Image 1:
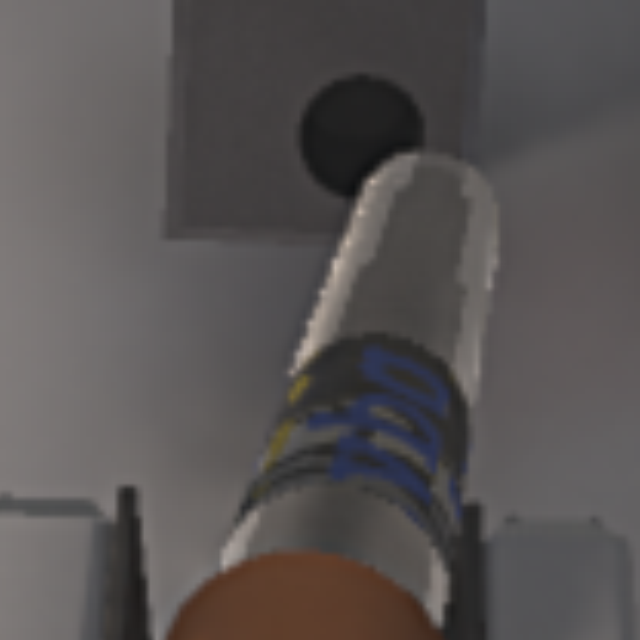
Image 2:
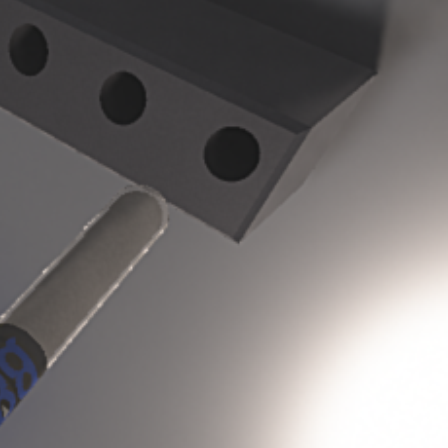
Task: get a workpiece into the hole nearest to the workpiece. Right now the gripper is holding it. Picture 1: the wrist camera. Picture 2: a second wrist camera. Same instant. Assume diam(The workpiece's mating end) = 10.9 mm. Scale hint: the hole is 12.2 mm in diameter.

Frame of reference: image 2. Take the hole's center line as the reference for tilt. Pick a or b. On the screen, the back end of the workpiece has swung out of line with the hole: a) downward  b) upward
a
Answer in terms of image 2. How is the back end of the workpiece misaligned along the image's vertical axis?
Tilted down
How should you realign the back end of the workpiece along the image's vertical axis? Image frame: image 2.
Tilt it up
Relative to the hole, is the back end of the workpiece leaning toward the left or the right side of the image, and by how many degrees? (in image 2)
Toward the right side, 5 degrees
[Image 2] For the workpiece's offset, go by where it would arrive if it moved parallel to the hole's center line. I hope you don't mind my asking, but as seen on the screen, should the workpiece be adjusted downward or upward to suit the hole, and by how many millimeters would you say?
Downward, 4 mm
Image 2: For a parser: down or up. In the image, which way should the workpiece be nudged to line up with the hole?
down
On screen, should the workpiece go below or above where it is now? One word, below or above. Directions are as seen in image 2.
below
